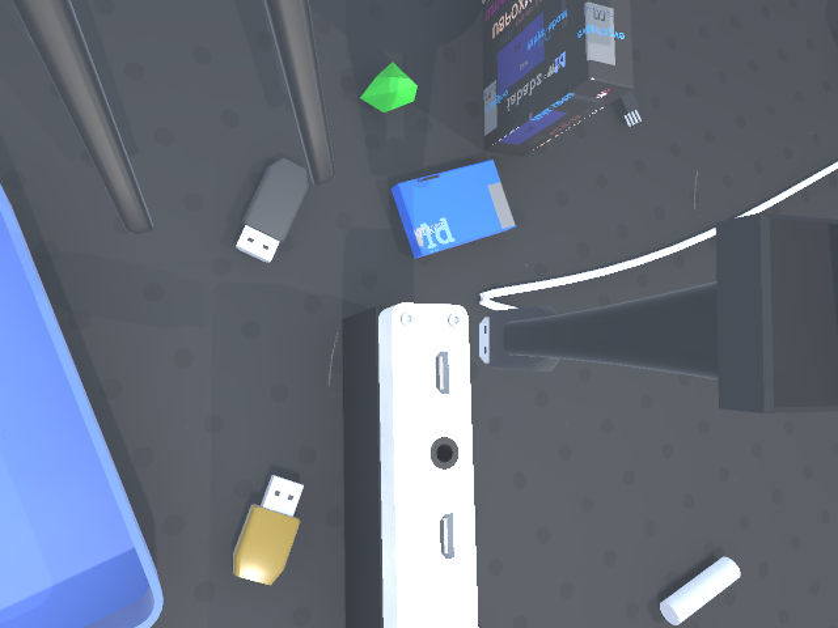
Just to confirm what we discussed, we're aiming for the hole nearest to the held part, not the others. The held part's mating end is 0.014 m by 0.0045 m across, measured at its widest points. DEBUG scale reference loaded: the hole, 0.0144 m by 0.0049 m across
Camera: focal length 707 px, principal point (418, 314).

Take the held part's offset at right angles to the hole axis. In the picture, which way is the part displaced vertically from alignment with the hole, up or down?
Up
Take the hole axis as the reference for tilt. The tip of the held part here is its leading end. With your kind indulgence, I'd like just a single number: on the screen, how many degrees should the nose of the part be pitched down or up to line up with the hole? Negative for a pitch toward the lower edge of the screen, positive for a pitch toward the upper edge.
-4°
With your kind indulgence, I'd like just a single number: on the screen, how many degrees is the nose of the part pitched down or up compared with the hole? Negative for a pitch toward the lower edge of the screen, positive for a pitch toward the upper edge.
+4°
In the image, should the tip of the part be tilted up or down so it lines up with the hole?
down
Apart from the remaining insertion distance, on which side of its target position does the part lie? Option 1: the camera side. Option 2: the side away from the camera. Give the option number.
2
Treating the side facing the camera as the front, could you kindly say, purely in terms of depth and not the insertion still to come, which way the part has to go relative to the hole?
Toward the front
